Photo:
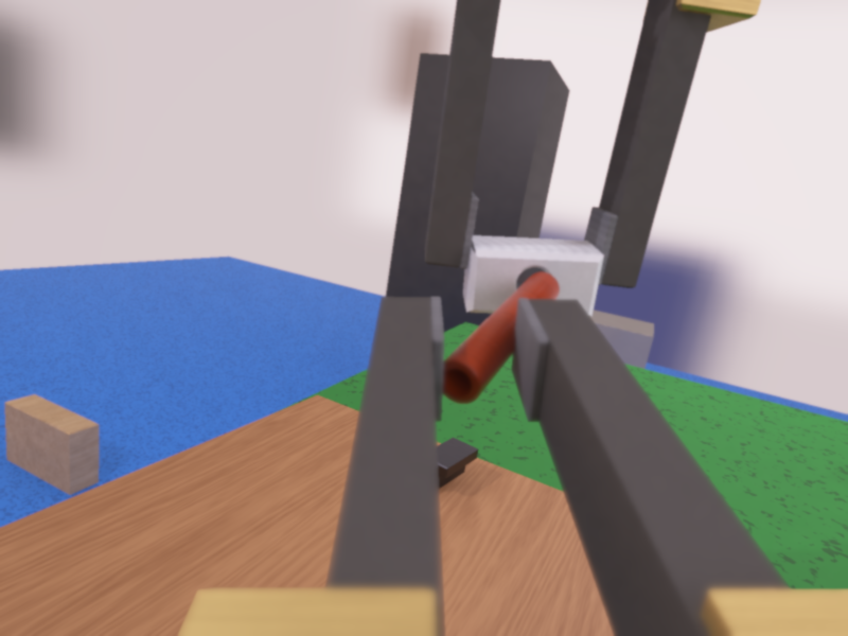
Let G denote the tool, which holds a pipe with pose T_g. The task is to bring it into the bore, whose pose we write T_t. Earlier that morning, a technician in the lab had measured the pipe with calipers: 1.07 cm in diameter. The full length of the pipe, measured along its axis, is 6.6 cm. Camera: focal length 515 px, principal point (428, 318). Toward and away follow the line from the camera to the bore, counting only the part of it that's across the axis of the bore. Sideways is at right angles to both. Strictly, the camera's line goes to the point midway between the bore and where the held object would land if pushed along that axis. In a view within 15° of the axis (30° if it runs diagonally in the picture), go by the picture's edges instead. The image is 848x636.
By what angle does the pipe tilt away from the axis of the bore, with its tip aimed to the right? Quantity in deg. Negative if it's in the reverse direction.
+23
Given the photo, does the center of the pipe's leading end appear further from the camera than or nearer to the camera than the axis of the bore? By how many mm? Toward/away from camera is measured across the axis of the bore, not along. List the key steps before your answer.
Tip at (542, 288), bore at (533, 284)
Gap along the axis ≈ 3.0 mm
Pushed straight in, it lands at (540, 284)
Its miss has a component of 4.3 px further from the camera
Scale that way ≈ 2.83 px/mm
Offset = 4.3 / 2.83 = 1.5 mm
Final answer: further, 1.5 mm
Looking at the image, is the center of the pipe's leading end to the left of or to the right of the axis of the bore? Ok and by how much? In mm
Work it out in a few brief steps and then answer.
Tip at (542, 288), bore at (533, 284)
Gap along the axis ≈ 3.0 mm
Pushed straight in, it lands at (540, 284)
Its miss has a component of 6.1 px to the right
Scale that way ≈ 3.16 px/mm
Offset = 6.1 / 3.16 = 1.9 mm
Final answer: right, 1.9 mm
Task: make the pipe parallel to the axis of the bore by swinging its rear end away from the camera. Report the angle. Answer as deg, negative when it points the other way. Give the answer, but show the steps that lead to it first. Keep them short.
Tip at (542, 288)
50 mm back along its center line: (484, 352)
If it were straight, that would be at (589, 365)
The difference has a component of 48.1 px nearer to the camera
At about 3.72 px/mm, that's 48.1 / 3.72 = 12.9 mm
Its rear end leans asin(12.9 / 50) = 15° that way, so its tip points further from the camera
Final answer: +15
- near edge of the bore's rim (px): (525, 270)
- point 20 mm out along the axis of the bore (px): (547, 308)
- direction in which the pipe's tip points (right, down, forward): [0.46, -0.36, 0.81]
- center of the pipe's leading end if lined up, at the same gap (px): (535, 287)
